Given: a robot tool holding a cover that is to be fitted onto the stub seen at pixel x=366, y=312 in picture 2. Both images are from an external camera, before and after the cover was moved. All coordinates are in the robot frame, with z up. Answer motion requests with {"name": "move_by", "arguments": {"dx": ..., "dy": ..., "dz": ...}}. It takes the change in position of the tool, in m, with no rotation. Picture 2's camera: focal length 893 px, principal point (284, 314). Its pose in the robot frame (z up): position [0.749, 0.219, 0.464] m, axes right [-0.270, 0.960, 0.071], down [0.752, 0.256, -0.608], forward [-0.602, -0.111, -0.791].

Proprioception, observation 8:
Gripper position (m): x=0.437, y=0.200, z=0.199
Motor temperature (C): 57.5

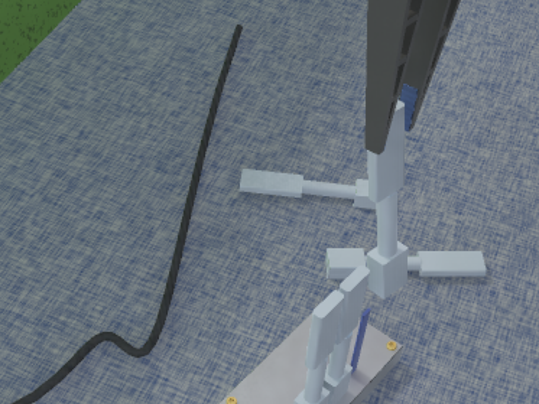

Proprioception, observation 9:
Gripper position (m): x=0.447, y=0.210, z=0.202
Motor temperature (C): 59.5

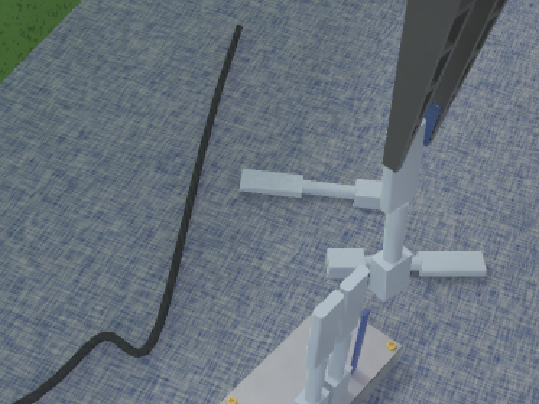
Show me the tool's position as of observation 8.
x=0.437, y=0.200, z=0.199

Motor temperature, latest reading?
59.5 C

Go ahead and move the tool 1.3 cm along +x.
{"name": "move_by", "arguments": {"dx": 0.013, "dy": 0.000, "dz": 0.000}}

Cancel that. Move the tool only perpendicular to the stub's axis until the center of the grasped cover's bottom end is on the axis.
{"name": "move_by", "arguments": {"dx": -0.004, "dy": -0.008, "dz": 0.000}}
